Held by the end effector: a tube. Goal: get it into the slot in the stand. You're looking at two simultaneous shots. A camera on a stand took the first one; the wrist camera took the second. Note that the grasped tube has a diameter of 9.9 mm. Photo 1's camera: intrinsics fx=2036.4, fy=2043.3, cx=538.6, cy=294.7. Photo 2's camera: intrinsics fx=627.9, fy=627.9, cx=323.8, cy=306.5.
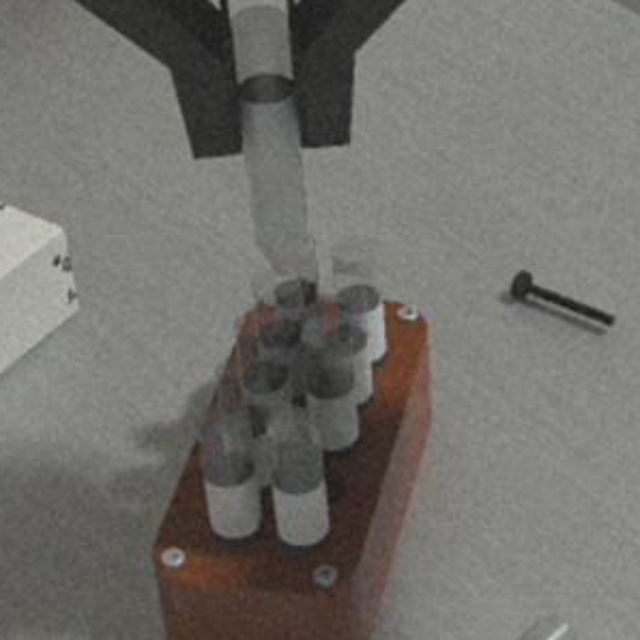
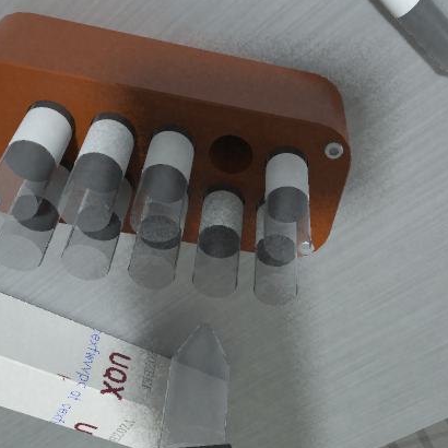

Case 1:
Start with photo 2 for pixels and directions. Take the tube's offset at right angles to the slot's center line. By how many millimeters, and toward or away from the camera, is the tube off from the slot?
3.0 mm away from the camera.
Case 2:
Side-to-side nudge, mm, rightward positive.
1.4 mm
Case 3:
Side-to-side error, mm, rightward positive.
-1.4 mm
